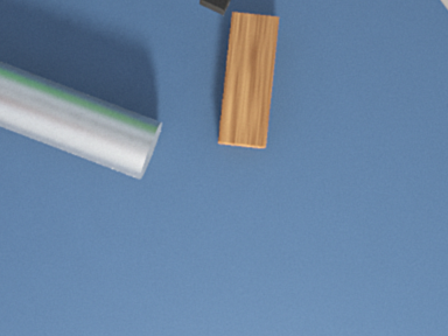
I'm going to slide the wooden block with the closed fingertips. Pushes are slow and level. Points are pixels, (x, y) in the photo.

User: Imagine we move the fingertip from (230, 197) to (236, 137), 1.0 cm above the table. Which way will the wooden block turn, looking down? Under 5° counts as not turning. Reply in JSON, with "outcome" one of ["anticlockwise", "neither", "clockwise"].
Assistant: {"outcome": "neither"}
